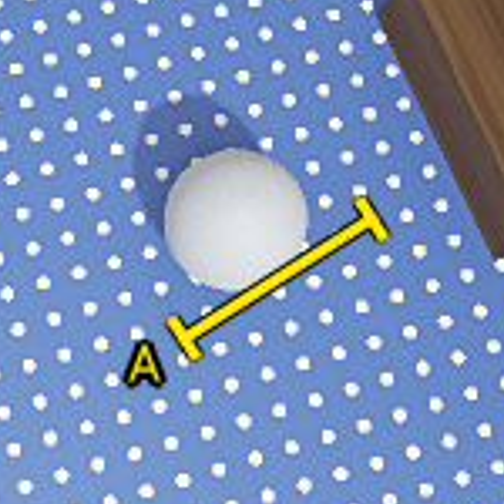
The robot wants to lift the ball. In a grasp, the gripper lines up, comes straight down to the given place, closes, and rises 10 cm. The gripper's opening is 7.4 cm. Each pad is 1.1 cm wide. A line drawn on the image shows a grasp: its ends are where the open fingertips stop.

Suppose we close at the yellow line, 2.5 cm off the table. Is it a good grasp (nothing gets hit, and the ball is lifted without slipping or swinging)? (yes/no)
no
